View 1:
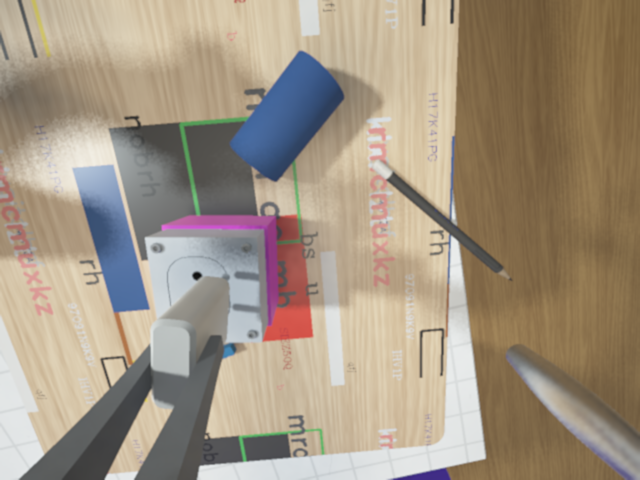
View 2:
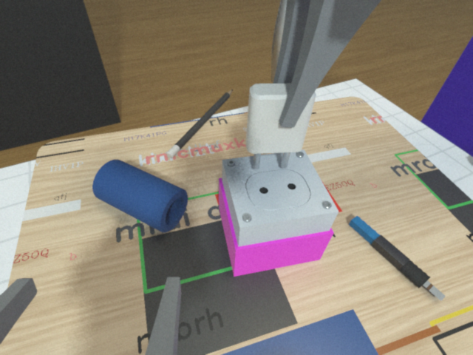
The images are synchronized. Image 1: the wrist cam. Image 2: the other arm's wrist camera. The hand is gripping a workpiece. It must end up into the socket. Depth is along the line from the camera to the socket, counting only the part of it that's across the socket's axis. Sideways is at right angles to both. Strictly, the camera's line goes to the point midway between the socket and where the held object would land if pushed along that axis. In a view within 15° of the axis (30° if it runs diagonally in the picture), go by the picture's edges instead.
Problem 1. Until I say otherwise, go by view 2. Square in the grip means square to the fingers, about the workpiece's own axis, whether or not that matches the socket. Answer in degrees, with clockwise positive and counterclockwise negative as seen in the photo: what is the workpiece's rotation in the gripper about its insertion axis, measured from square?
+7°

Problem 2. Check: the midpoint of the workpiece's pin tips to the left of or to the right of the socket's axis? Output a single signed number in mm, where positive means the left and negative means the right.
7.7

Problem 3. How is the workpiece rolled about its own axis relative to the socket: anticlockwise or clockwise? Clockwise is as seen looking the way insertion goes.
clockwise

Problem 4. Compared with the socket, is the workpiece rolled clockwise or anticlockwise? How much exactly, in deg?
clockwise, 7°

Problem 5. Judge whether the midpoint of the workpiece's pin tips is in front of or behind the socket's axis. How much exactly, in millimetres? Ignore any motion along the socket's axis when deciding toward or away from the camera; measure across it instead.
behind, 13.7 mm

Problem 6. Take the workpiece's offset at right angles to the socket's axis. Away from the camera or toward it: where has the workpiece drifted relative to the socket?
Away from it
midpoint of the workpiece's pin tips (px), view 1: (225, 293)
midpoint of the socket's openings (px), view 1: (199, 292)
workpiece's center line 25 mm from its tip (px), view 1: (208, 317)
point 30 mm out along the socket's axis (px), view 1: (171, 321)
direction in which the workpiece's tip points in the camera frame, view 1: [-0.02, -0.24, 0.97]
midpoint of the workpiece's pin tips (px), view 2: (269, 167)
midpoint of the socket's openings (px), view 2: (277, 188)
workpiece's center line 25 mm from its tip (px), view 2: (274, 138)
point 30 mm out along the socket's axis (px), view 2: (285, 154)
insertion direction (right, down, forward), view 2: [-0.04, 0.68, 0.73]
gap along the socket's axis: 4.3 mm
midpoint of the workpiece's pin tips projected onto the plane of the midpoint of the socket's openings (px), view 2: (269, 171)
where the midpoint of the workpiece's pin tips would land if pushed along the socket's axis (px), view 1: (227, 290)

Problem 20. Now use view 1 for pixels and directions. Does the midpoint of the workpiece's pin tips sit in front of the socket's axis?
yes

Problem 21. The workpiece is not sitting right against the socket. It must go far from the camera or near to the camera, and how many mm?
Far from the camera, by 11.1 mm.
